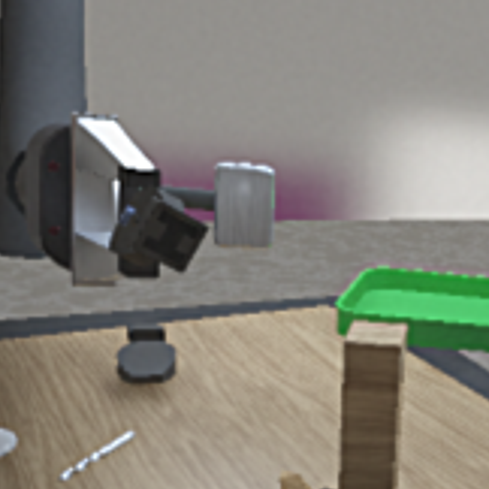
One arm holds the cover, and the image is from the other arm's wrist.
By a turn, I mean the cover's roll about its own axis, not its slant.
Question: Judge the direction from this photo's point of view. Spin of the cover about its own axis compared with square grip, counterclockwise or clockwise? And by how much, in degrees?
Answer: 27° clockwise
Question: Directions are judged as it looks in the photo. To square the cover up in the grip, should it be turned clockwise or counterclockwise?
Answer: counterclockwise
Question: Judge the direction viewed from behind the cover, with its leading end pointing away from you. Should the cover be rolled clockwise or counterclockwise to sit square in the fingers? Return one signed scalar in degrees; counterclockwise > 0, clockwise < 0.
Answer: -27
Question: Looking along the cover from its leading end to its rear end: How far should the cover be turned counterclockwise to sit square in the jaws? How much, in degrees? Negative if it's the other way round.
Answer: 27
